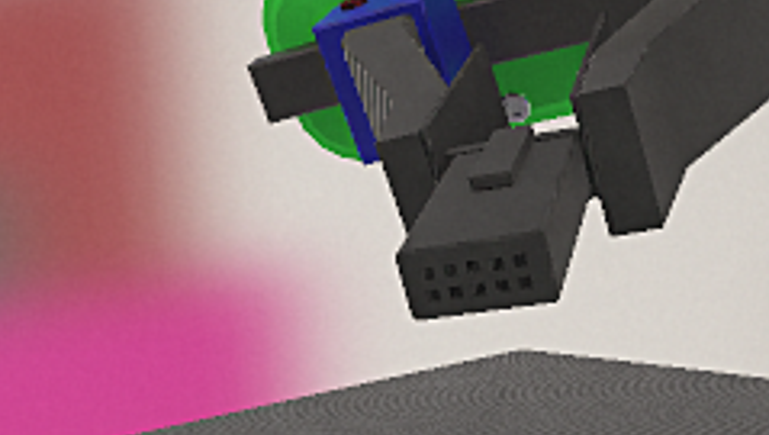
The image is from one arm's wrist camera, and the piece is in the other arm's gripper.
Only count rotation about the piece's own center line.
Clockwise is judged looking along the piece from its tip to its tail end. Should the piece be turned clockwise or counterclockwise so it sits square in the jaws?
counterclockwise

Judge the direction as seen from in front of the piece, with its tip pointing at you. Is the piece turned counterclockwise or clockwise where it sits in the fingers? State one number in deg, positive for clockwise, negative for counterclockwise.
3.1

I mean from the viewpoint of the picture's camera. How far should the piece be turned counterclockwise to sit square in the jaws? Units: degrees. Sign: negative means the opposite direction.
3.1

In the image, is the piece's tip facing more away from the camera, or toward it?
toward
